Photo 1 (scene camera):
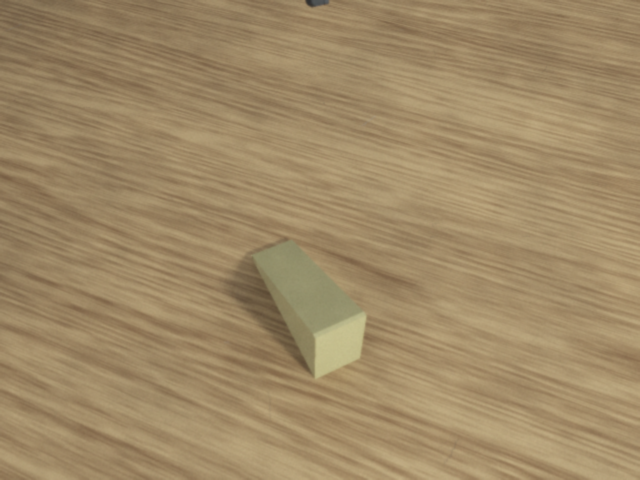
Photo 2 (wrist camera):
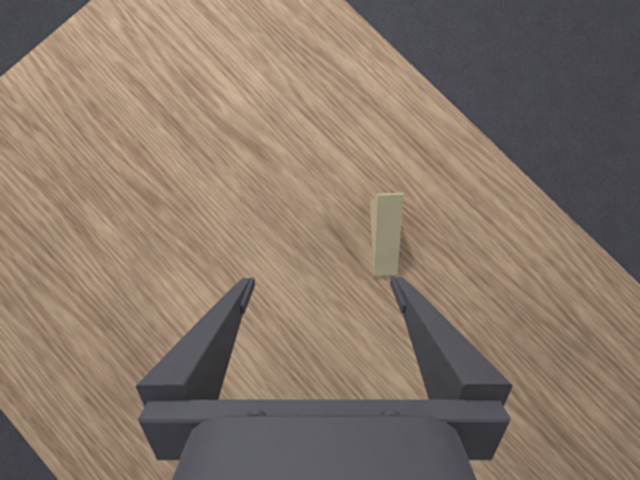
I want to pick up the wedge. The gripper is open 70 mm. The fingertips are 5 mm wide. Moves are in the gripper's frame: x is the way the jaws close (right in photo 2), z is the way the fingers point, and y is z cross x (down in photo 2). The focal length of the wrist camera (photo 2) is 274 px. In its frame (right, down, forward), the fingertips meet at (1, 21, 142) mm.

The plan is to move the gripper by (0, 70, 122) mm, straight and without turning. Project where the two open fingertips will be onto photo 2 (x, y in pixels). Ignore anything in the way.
(288, 271) and (356, 270)

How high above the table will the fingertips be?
-11 mm

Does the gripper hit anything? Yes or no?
Yes

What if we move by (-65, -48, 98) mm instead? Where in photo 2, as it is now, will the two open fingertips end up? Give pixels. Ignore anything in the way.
(192, 157) and (282, 156)

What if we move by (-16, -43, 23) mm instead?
(224, 188) and (357, 187)

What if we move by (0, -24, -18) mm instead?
(239, 257) and (405, 256)

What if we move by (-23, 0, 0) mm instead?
(210, 281) and (345, 280)
